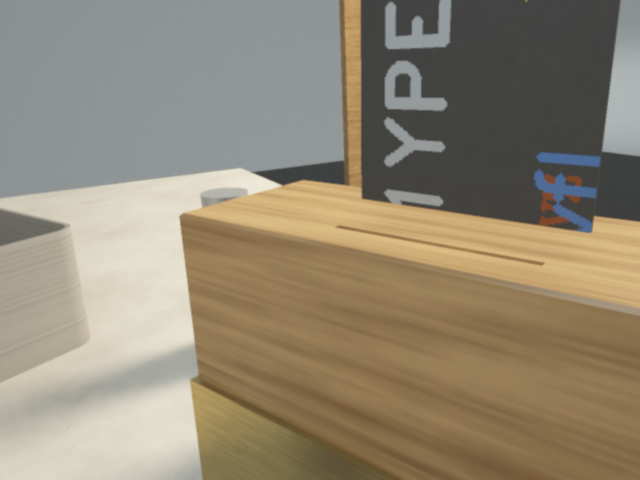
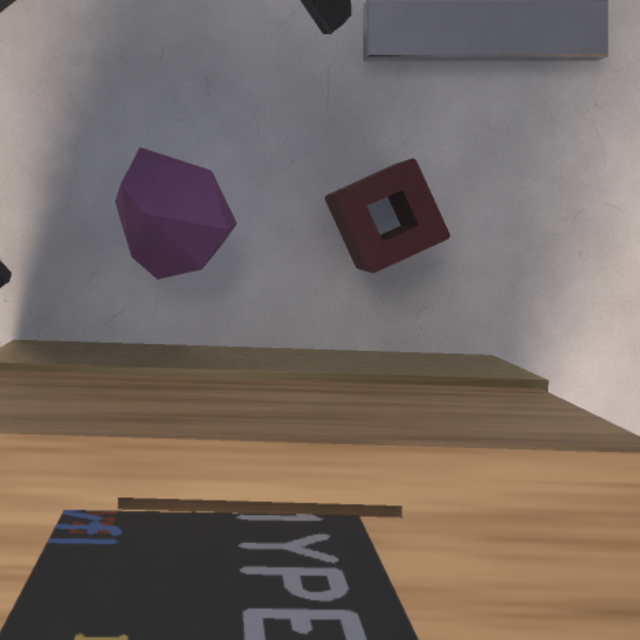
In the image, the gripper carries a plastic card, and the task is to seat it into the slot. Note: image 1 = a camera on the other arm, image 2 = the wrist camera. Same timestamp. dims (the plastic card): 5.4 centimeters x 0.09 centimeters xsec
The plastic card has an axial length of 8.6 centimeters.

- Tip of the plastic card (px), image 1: (462, 213)
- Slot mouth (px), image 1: (426, 242)
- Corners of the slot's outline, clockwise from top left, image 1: (334, 227), (339, 225), (545, 262), (541, 265)
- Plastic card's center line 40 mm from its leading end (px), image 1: (471, 22)
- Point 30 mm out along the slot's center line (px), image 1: (428, 116)
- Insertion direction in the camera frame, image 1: [0.04, 0.95, 0.30]
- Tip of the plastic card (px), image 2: (211, 514)
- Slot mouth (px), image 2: (260, 507)
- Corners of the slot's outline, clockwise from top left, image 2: (118, 497), (401, 505), (401, 517), (117, 509)
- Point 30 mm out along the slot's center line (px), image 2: (273, 575)
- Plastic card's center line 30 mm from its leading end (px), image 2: (210, 591)
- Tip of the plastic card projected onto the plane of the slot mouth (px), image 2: (211, 497)
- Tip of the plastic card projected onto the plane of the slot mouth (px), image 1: (460, 251)
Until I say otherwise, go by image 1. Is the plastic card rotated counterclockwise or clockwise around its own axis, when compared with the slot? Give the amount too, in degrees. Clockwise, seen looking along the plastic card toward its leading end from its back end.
Counterclockwise, 1°
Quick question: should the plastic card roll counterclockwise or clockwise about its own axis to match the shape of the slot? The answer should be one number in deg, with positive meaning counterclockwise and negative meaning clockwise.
-1
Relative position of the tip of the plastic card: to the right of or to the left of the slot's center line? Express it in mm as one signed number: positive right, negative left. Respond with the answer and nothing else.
7.8
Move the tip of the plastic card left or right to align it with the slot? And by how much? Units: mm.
Left, 7.8 mm
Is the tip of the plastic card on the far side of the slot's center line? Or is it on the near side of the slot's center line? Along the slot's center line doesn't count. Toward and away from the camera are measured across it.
Near side
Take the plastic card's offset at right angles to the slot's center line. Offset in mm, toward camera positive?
5.9 mm
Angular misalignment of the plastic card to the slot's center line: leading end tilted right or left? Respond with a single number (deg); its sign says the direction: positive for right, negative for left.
-1
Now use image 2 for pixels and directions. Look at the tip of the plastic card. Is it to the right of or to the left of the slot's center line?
Left
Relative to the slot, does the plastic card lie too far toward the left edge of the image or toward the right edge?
It lies too far toward the left edge.
